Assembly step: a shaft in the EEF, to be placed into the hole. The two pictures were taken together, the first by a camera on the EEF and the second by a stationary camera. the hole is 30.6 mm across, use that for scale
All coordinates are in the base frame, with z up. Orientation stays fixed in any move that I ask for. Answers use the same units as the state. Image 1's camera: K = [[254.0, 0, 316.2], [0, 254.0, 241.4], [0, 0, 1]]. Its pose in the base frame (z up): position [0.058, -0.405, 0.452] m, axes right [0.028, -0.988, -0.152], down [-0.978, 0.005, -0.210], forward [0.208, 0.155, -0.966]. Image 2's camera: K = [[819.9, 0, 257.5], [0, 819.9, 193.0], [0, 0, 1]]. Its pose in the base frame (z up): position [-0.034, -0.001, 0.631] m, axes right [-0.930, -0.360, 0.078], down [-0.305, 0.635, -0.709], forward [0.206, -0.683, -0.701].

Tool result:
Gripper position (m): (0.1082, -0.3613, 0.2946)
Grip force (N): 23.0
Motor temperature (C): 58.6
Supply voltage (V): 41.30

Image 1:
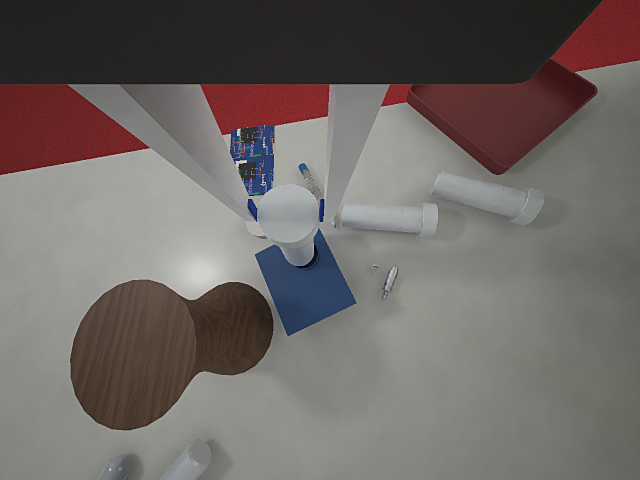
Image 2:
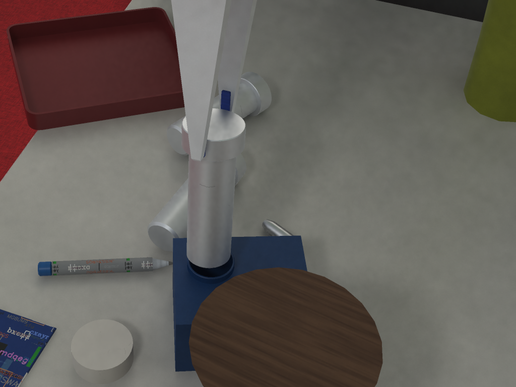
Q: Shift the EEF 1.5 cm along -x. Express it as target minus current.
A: (-0.0150, 0.0000, 0.0000)
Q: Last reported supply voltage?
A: 41.30 V
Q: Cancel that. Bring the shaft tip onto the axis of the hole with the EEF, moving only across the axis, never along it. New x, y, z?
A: (0.1072, -0.3642, 0.2946)
